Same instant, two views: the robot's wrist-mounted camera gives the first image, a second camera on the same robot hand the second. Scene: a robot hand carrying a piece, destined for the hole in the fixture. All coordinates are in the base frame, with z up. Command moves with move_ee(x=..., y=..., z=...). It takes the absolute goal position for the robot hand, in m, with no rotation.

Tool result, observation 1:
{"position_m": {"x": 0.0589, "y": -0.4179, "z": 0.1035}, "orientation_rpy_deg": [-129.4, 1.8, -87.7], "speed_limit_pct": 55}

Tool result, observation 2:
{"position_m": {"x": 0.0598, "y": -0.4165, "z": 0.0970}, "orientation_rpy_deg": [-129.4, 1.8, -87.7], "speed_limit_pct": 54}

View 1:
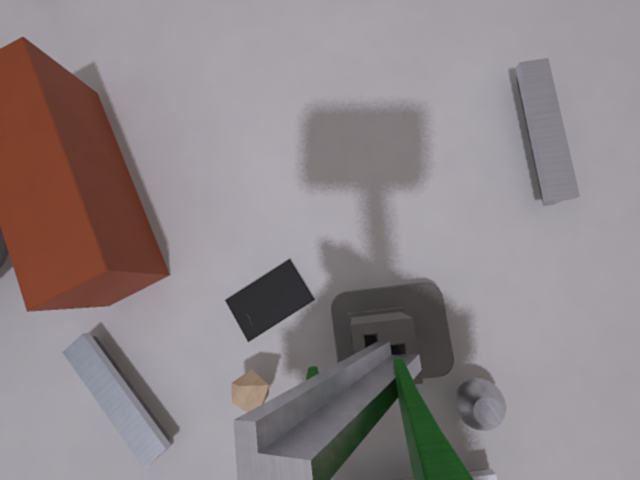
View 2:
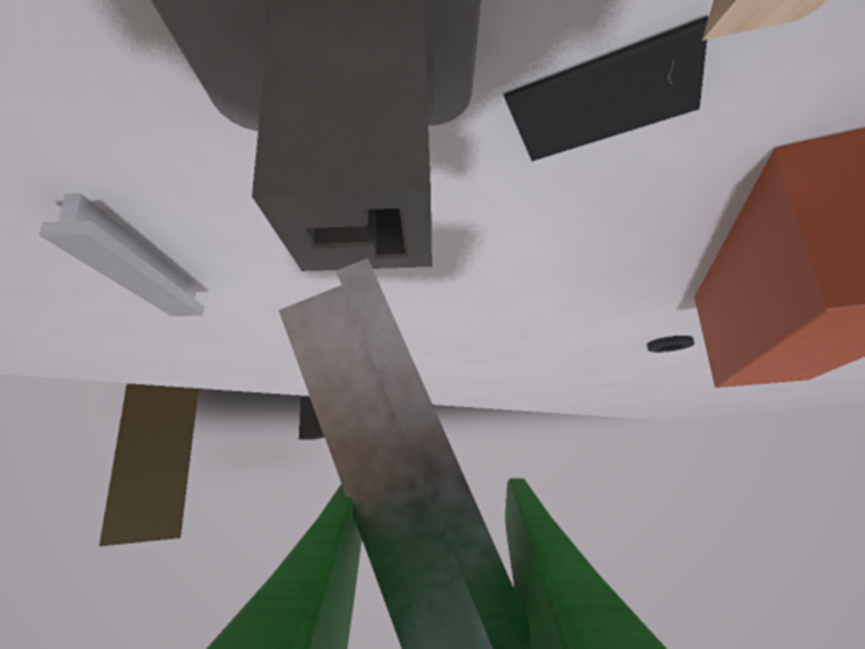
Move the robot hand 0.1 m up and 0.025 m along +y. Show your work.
Now at {"x": 0.0598, "y": -0.4165, "z": 0.0970}
Move by {"x": 0.0000, "y": 0.0250, "z": 0.1000}
x: 0.0598 + 0.0000 = 0.0598
y: -0.4165 + 0.0250 = -0.3915
z: 0.0970 + 0.1000 = 0.1970
Answer: move_ee(x=0.0598, y=-0.3915, z=0.1970)
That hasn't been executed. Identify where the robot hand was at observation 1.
{"x": 0.0589, "y": -0.4179, "z": 0.1035}
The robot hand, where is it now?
{"x": 0.0598, "y": -0.4165, "z": 0.0970}
